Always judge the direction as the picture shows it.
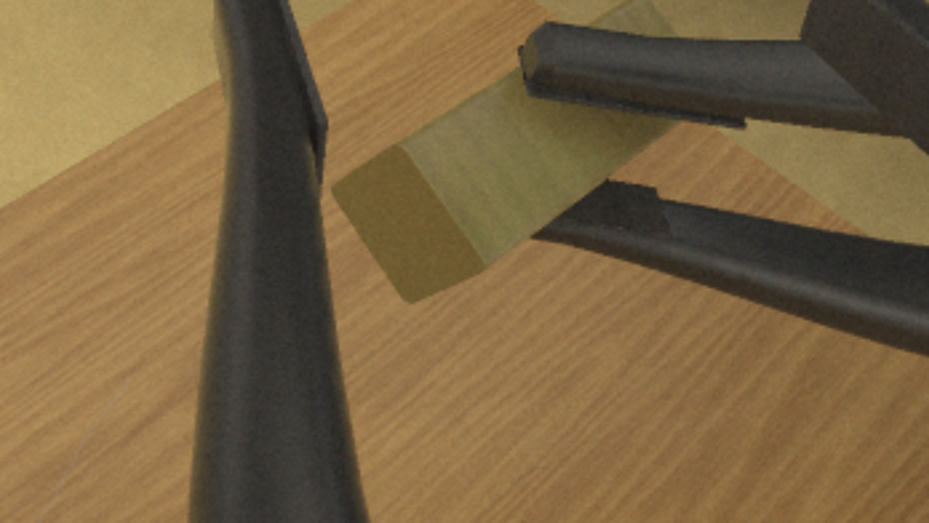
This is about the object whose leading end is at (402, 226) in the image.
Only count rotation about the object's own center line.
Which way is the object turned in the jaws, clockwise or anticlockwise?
clockwise
